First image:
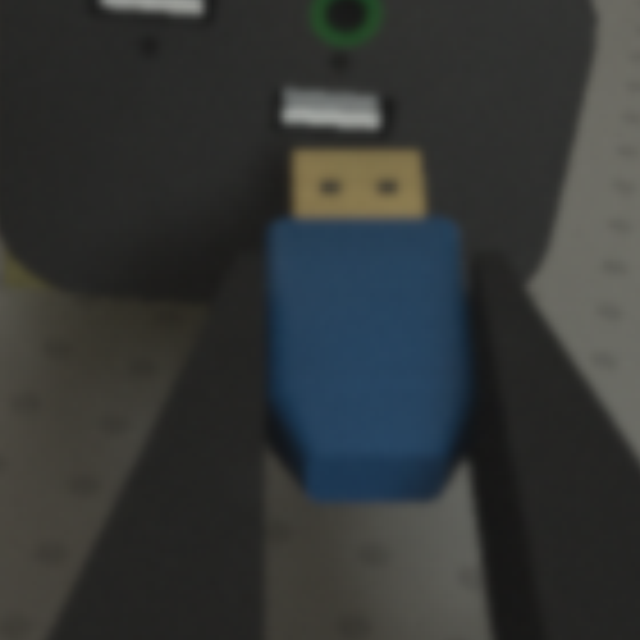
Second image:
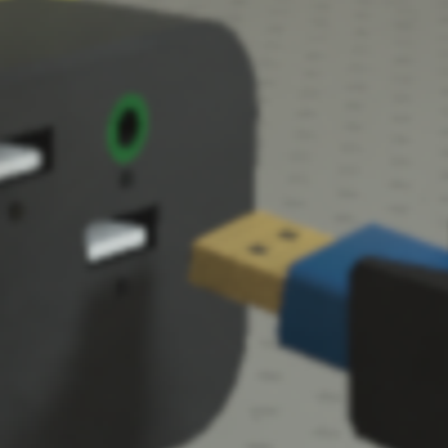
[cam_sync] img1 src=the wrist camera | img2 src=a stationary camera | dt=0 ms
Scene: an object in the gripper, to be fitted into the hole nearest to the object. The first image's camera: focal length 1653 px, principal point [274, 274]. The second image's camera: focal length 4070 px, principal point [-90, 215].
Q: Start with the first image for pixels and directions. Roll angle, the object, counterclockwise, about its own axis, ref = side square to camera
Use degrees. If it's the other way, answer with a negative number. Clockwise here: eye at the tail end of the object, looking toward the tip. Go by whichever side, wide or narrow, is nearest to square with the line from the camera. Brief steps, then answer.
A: Across its tip, its midline runs from [292, 166] to [418, 166]
Square to the camera, that would run from [292, 171] to [418, 162]
So it's rolled about 5° clockwise
Answer: -5

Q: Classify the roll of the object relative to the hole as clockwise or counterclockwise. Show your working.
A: Across its tip, its midline runs from [292, 166] to [418, 166]
Matched to the hole, that would run from [292, 162] to [417, 170]
So it's rolled about 6° counterclockwise
Answer: Counterclockwise

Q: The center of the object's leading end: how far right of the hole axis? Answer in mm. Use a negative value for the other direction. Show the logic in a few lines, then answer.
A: Tip at [355, 166], hole at [332, 114]
Gap along the axis ≈ 11.1 mm
Pushed straight in, it lands at [349, 108]
Its miss has a component of 17.1 px right
Scale that way ≈ 9.93 px/mm
Offset = 17.1 / 9.93 = 1.7 mm
Answer: 1.7

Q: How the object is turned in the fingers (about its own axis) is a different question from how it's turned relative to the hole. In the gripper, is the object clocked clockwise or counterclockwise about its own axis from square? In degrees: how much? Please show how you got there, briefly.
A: Across its tip, its midline runs from [292, 166] to [418, 166]
Square in the fingers, that would run from [292, 166] to [418, 166]
So it's rolled about 0°
Answer: 0°

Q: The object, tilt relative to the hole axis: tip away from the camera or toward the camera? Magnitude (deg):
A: Toward, 8°

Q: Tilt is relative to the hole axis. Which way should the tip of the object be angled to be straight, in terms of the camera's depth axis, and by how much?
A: Away from the camera, 8°

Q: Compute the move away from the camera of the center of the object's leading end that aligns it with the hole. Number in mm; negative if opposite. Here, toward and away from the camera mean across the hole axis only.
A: 0.5
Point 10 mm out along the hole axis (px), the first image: [337, 166]
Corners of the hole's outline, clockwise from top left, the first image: [274, 88], [396, 98], [390, 139], [269, 130]
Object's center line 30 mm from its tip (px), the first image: [370, 402]
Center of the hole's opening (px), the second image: [123, 237]
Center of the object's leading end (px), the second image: [223, 245]
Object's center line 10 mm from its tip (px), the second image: [307, 276]
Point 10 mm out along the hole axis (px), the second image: [205, 254]
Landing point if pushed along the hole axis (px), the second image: [132, 226]

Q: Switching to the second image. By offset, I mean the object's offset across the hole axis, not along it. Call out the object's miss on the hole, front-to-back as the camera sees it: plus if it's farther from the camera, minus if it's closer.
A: +1.3 mm

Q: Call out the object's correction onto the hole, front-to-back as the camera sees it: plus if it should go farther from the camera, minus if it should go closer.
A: -1.3 mm

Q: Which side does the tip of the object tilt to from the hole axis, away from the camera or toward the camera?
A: Toward
